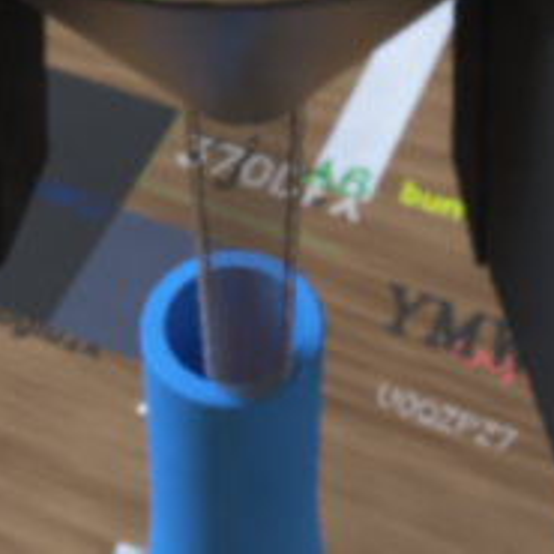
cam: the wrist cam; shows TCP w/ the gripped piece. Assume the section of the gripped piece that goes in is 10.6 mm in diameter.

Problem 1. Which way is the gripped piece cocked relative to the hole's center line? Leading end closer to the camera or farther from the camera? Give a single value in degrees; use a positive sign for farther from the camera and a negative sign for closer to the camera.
0
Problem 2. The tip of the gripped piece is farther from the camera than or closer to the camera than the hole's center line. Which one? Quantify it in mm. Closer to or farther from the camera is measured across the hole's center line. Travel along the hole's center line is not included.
Closer, 6.1 mm
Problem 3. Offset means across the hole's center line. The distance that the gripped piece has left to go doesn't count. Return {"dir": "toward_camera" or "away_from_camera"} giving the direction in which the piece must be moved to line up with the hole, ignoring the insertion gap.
{"dir": "away_from_camera"}
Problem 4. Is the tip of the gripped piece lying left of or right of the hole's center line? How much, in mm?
Right, 1.5 mm
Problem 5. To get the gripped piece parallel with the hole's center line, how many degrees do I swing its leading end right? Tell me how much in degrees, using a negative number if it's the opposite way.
0
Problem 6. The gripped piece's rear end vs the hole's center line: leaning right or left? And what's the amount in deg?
0°
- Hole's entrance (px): (233, 323)
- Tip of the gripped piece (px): (248, 362)
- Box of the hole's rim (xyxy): [163, 265, 302, 384]
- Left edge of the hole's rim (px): (163, 324)
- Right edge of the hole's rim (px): (302, 321)
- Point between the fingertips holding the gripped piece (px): (249, 23)
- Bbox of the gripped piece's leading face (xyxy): [205, 325, 292, 400]
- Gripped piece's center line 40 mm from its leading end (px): (244, 68)
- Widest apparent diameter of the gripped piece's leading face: 87 px
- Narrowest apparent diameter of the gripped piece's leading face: 75 px
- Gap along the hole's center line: 2.1 mm
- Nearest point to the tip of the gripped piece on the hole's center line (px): (233, 309)
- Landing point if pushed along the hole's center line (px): (248, 375)
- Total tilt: 0°
